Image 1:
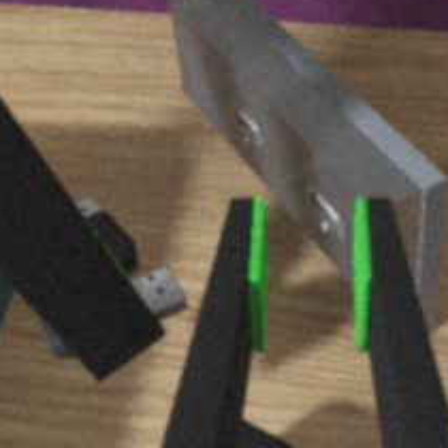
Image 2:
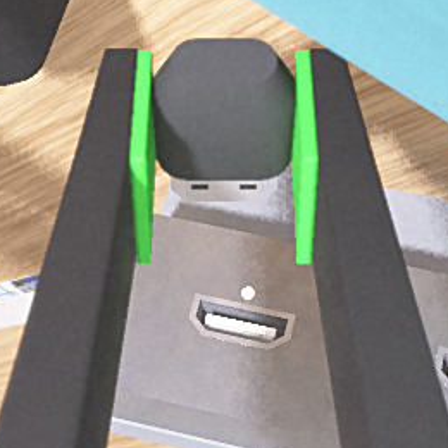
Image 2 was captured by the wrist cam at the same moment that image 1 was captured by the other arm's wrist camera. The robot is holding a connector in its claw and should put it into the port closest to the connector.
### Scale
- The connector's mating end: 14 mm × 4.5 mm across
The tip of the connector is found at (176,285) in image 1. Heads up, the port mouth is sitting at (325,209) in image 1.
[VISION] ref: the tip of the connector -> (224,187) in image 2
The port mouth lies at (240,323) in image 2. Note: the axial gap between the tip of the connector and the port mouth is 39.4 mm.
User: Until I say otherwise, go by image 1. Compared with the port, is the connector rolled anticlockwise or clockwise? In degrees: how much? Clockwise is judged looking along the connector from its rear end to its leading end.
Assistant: 14° anticlockwise

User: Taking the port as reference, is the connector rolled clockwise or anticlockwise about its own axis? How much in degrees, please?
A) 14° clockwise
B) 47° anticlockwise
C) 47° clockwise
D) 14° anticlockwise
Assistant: D

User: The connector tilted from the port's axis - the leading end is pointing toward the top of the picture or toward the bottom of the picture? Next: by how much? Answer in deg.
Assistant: 2° down

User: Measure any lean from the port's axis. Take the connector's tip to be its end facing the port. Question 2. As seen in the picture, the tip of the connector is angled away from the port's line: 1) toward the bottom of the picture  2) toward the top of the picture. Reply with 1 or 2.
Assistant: 1

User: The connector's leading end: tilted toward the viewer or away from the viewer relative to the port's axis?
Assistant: Toward

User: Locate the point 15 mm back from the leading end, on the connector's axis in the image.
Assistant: (112,311)

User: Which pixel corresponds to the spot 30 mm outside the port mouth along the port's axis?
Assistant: (210,260)

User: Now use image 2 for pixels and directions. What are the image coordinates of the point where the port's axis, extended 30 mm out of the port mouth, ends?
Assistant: (234,233)

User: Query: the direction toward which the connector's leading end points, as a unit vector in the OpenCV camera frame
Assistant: [0.00, 0.53, 0.85]

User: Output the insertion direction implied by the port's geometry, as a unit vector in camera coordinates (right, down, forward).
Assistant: [0.04, 0.54, 0.84]

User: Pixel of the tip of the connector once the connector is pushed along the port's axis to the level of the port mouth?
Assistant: (233,312)

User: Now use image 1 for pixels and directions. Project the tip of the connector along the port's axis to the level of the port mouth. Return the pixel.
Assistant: (328,218)

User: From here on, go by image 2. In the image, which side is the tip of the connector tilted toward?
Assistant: Left

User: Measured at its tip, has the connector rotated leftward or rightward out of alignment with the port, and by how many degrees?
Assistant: Leftward, 2°
